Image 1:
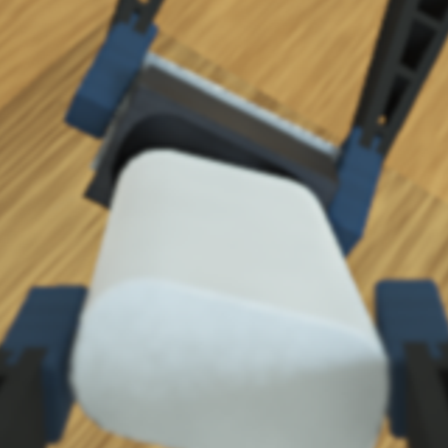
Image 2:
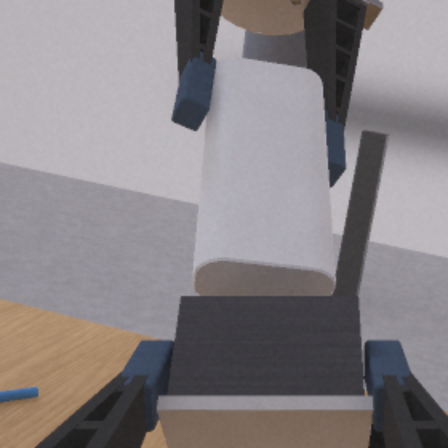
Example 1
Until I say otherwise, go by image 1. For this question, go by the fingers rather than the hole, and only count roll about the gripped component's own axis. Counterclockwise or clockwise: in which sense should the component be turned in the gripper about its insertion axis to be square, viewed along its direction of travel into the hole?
Counterclockwise

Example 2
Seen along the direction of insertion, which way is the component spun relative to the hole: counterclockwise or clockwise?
It's spun counterclockwise.

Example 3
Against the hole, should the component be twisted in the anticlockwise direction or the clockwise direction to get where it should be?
clockwise

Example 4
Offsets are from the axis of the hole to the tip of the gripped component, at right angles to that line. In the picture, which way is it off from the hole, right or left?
right

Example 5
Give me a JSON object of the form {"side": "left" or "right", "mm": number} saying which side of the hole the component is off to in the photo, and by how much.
{"side": "right", "mm": 1.5}

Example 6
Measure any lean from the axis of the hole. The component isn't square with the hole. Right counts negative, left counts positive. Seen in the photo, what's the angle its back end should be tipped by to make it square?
2°

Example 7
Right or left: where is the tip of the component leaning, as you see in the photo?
left

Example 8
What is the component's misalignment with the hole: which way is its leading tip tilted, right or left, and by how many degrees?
Left, 2 degrees

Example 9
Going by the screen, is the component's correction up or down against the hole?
The correction is up on the screen.

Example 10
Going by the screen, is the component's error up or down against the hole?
The error is down on the screen.

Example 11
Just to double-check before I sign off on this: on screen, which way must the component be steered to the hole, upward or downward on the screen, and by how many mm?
Upward, 1.9 mm
